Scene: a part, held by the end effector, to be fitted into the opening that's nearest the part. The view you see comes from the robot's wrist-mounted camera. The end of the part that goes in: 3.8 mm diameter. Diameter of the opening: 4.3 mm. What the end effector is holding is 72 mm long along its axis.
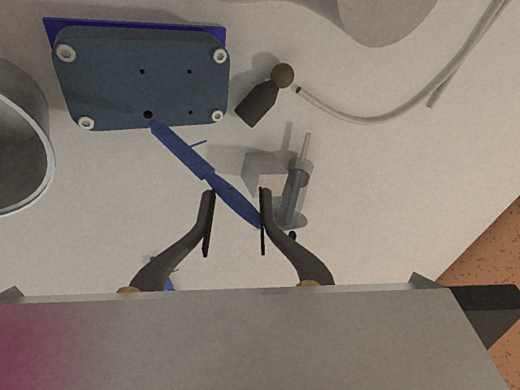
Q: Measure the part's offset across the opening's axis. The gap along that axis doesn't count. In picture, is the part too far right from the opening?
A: Yes

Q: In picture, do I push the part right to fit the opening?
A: No

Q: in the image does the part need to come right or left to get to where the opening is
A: left

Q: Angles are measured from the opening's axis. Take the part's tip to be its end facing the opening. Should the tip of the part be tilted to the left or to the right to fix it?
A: The tip should be tilted to the right.

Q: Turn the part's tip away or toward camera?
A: away
